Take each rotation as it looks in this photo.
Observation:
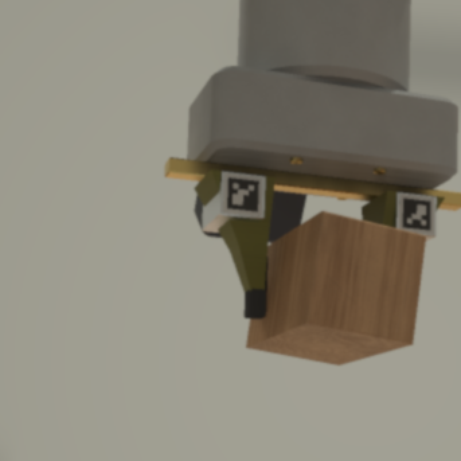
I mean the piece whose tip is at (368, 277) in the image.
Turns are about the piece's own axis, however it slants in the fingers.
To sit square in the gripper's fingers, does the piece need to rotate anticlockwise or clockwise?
anticlockwise
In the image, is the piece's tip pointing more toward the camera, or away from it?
toward
